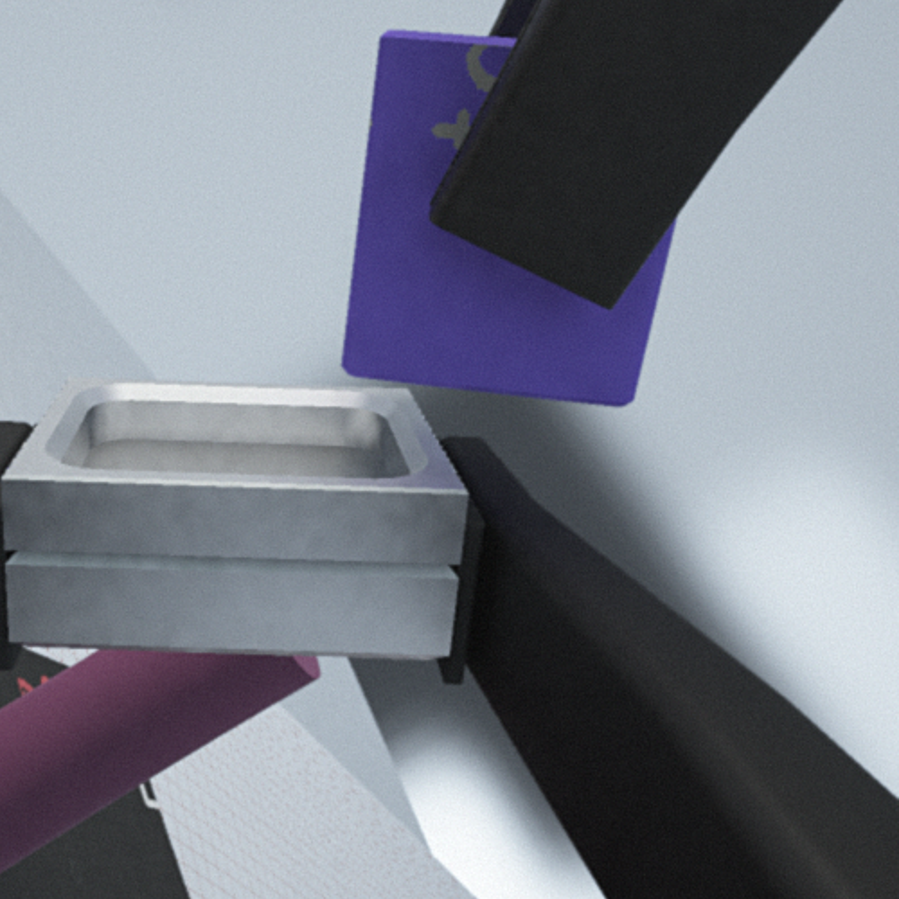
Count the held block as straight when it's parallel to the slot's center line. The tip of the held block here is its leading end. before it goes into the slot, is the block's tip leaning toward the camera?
no
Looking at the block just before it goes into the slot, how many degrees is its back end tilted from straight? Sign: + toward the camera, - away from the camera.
+2°
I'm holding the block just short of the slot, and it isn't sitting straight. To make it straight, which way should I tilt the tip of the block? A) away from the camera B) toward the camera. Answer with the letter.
B
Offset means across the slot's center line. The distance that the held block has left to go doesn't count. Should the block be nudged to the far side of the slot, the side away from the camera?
No
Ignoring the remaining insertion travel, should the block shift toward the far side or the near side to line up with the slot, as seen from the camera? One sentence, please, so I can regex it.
It should shift toward the near side.
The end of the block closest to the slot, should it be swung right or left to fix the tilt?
It should be swung right.
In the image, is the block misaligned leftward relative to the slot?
No
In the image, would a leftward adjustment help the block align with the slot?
Yes
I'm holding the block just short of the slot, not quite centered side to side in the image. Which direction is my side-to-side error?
Rightward.
